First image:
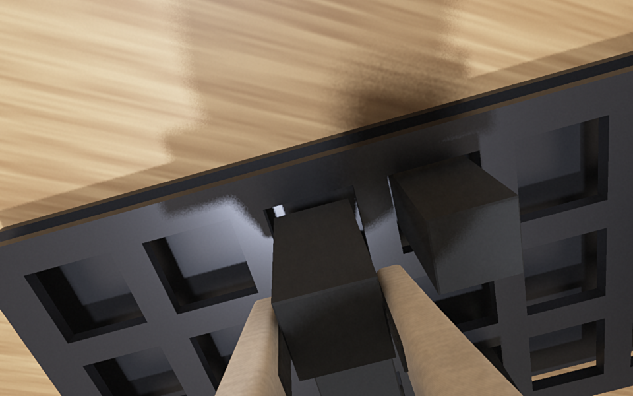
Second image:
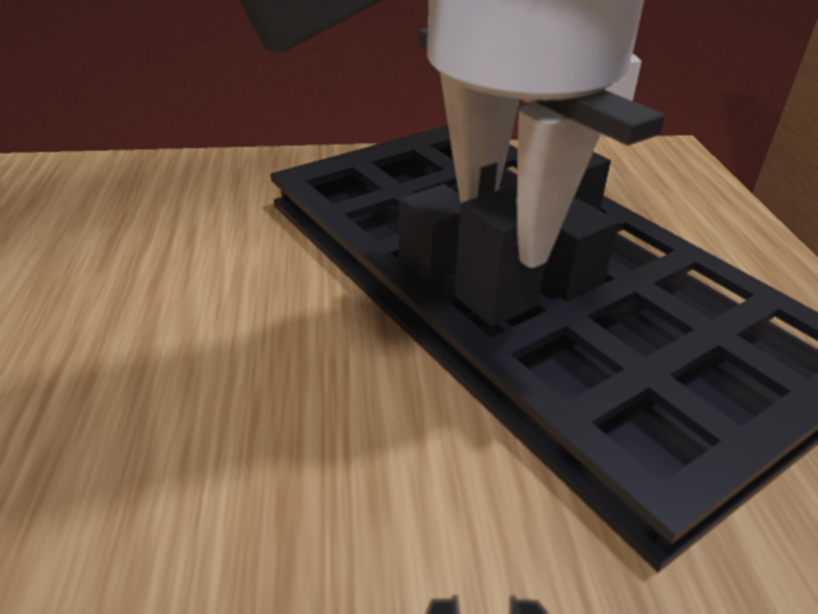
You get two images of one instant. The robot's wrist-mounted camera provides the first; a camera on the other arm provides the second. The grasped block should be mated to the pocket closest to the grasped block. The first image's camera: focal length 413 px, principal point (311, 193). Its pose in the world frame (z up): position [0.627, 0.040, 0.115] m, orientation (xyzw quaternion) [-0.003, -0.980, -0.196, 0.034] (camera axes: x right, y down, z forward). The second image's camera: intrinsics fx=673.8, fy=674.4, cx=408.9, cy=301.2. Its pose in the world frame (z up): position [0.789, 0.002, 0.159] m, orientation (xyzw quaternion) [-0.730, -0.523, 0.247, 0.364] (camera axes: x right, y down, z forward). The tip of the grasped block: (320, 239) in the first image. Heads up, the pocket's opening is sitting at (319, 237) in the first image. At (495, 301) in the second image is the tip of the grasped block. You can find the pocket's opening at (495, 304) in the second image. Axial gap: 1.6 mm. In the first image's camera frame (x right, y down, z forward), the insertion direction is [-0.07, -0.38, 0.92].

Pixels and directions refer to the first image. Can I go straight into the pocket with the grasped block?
Yes. It's lined up and straight, so guide it straight in.
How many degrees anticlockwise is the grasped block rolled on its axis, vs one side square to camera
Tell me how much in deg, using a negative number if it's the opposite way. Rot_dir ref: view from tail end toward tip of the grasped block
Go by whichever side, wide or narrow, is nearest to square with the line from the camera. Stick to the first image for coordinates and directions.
5
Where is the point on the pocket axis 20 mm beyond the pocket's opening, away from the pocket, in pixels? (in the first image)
(326, 275)
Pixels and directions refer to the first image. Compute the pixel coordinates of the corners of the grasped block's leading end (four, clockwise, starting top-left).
(276, 218), (346, 199), (361, 260), (295, 277)
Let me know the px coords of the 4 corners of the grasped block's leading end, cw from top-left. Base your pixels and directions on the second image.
(455, 296), (498, 278), (535, 306), (491, 326)
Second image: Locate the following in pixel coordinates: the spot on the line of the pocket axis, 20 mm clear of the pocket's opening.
(500, 259)
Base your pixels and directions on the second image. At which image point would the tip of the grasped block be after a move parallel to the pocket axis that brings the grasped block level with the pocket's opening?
(495, 304)
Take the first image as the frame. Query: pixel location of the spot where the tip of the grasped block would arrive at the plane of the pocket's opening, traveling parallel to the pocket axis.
(319, 237)
